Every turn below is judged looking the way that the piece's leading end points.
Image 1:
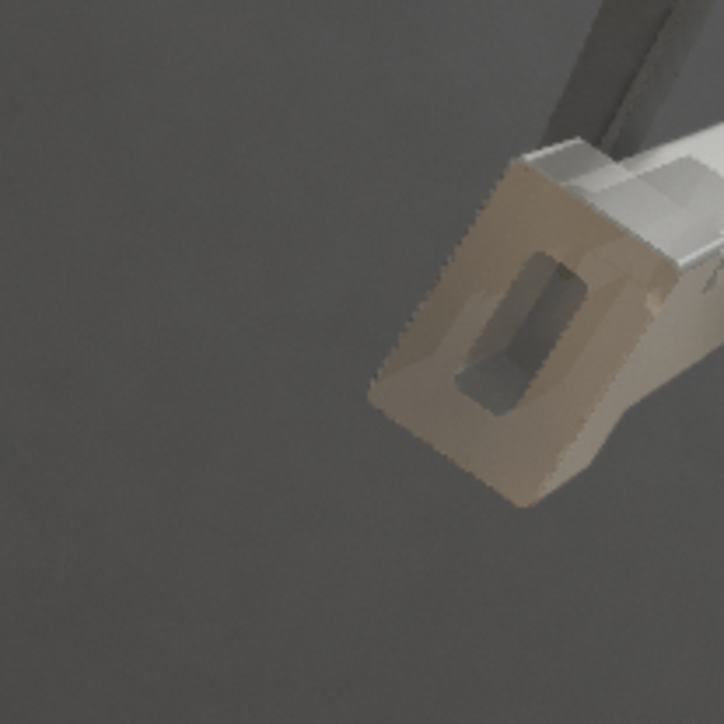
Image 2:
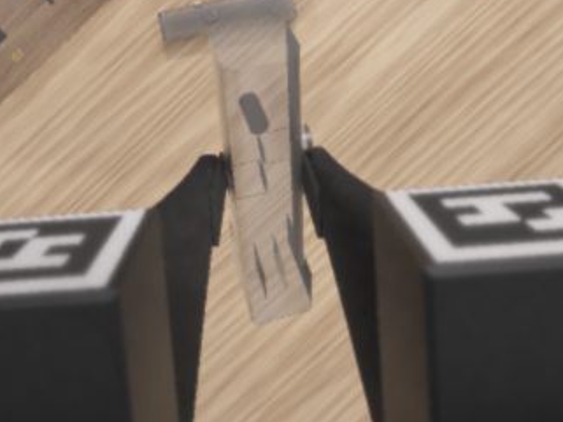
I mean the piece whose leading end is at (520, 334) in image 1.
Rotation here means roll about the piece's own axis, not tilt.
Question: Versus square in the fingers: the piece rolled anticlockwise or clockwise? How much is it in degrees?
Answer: Anticlockwise, 13°
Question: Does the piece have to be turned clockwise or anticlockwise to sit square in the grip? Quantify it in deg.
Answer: Clockwise, 13°
